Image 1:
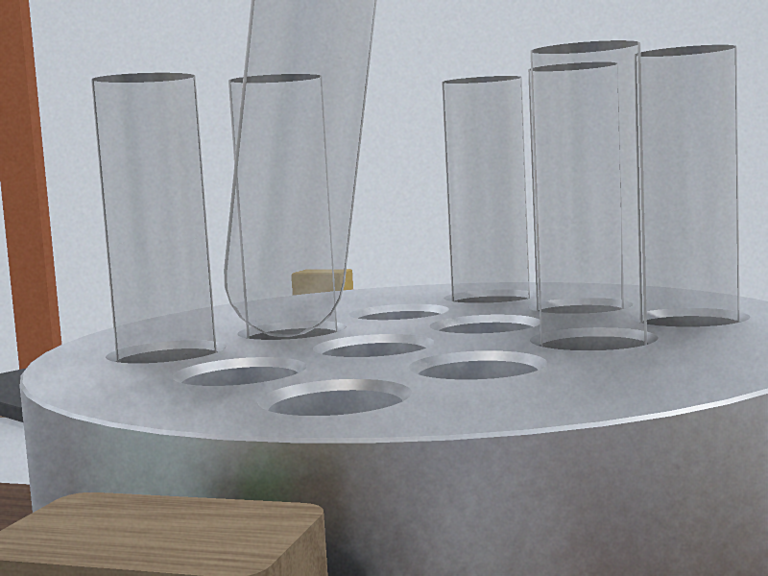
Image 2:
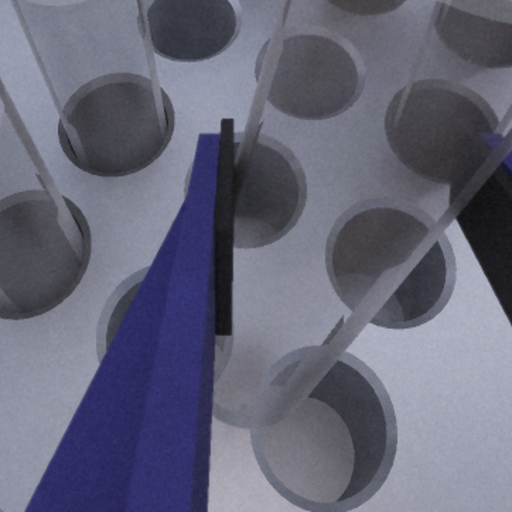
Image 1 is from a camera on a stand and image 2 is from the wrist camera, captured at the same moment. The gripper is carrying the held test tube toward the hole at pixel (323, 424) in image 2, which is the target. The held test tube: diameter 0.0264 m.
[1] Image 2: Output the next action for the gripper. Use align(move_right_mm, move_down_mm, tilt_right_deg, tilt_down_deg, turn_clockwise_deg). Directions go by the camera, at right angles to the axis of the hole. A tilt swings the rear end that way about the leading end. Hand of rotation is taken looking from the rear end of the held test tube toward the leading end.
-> align(17.7, 8.6, -8, 5, 0)
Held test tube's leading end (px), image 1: (278, 334)
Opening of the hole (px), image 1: (335, 396)
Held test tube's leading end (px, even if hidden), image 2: (240, 371)
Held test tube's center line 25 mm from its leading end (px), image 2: (260, 332)
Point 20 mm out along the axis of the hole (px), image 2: (332, 411)
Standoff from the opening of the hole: 10.8 mm
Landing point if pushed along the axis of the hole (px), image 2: (240, 380)
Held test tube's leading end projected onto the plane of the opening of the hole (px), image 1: (281, 383)
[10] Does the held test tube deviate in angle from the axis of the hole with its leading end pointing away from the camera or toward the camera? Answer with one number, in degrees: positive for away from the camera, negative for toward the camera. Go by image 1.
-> -0.2
